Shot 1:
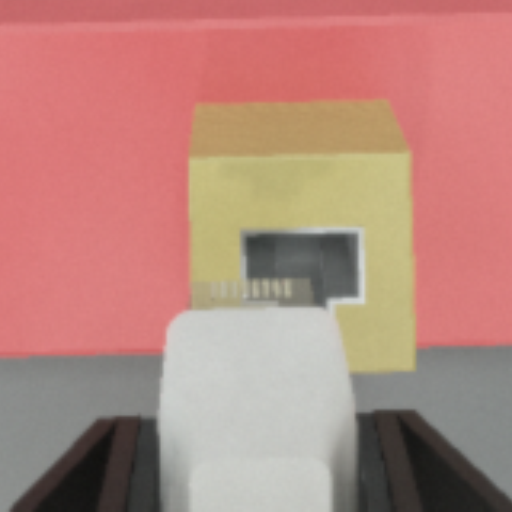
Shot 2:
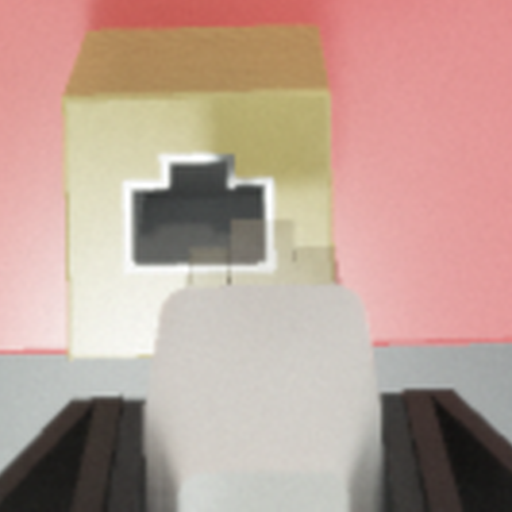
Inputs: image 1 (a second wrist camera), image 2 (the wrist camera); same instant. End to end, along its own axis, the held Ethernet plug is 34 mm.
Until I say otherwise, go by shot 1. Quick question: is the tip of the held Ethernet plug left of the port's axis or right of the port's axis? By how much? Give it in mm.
left, 5.5 mm
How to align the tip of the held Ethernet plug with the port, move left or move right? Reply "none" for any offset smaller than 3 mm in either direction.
right
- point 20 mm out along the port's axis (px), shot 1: [313, 358]
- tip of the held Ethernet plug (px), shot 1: [250, 313]
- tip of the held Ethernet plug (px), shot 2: [264, 287]
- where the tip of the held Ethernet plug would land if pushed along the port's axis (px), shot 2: [262, 227]
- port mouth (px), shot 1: [302, 266]
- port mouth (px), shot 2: [199, 226]
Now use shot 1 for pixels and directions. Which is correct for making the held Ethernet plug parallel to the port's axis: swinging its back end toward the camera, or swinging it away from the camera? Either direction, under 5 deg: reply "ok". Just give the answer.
ok
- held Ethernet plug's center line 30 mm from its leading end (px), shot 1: [260, 500]
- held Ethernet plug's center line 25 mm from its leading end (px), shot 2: [264, 471]
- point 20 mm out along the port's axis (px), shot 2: [191, 338]
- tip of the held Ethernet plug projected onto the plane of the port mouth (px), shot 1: [249, 264]
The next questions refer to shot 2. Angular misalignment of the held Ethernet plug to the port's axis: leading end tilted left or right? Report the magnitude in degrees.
right, 1 deg
